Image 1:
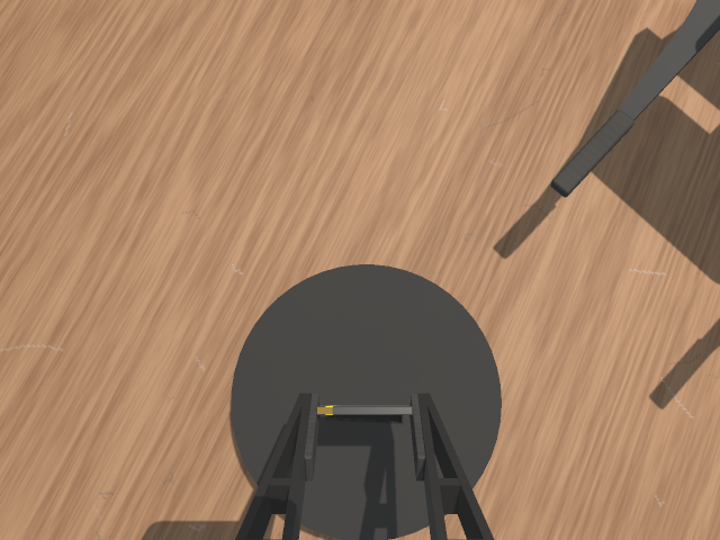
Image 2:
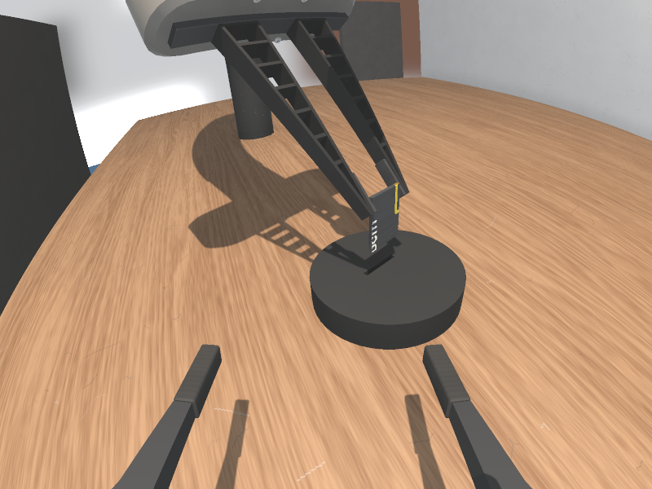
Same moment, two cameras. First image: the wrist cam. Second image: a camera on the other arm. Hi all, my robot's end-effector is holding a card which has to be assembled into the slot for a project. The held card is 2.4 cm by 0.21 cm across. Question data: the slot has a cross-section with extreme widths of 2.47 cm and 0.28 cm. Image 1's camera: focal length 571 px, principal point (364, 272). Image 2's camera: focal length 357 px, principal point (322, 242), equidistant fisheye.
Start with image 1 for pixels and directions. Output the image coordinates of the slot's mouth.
(364, 416)

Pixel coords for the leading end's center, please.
(365, 408)

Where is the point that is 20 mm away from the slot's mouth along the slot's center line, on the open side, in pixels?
(364, 419)

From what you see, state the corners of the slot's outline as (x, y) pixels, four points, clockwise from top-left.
(327, 410), (401, 414), (401, 422), (326, 419)

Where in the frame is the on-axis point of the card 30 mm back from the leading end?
(364, 410)

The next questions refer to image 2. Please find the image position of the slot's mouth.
(379, 264)

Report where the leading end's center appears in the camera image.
(383, 242)

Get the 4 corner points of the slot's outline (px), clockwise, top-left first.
(363, 272), (390, 254), (394, 255), (367, 274)

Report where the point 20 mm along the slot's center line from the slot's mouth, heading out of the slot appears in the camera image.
(379, 234)

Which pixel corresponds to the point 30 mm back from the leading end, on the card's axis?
(385, 193)

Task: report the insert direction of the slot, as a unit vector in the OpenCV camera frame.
[0.08, 0.85, 0.52]

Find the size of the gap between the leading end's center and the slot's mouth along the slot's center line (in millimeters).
15.9 mm

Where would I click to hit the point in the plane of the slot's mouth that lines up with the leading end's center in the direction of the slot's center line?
(383, 266)

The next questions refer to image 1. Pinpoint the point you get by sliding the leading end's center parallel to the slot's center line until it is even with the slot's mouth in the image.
(365, 407)

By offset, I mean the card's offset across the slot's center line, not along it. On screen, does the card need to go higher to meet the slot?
No

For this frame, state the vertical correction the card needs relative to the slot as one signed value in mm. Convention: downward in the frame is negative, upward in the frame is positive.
-3.1 mm

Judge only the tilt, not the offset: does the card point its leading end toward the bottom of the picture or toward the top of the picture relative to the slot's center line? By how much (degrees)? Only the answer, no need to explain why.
Down, 1°
